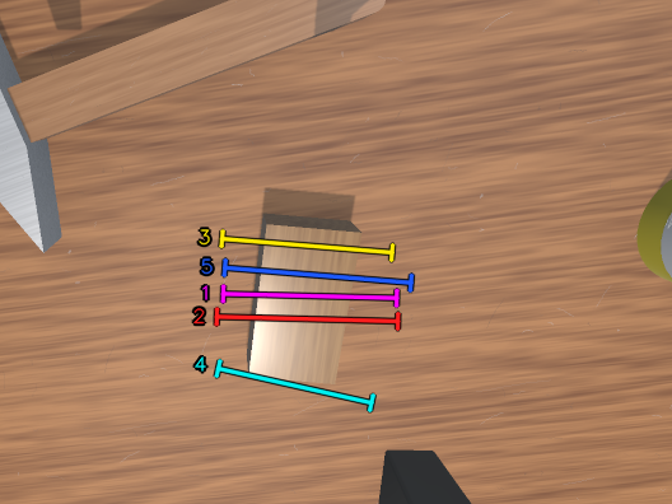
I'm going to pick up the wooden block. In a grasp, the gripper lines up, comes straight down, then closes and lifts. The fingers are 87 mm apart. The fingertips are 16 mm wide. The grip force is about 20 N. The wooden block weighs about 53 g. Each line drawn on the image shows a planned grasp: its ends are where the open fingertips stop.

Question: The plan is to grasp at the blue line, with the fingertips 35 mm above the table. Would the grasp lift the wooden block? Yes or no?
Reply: No
